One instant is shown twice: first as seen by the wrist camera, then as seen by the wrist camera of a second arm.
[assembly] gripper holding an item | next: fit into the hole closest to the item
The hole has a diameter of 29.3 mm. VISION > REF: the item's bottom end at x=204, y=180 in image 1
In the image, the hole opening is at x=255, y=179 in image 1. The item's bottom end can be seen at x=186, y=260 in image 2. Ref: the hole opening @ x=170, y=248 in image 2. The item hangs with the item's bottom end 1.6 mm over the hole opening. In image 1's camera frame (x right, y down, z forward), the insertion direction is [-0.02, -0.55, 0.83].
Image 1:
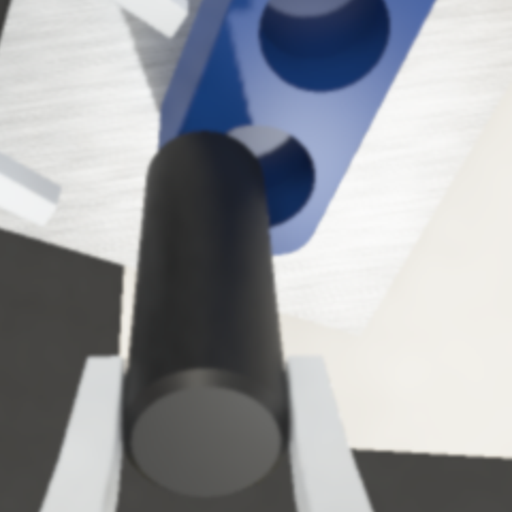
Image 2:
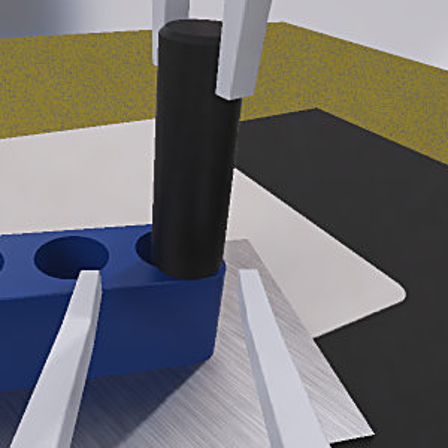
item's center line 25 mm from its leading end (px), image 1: x=205, y=235
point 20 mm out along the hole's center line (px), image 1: x=259, y=224
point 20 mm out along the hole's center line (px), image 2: x=173, y=206
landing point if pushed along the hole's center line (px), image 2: x=186, y=263
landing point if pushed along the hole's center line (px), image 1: x=204, y=176
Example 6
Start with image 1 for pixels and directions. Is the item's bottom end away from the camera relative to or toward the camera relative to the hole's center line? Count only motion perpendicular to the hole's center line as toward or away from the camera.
toward
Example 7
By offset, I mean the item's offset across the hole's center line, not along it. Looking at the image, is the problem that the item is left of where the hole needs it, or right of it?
It's left of it.
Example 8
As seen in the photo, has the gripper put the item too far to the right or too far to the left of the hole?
It has put it too far to the left.
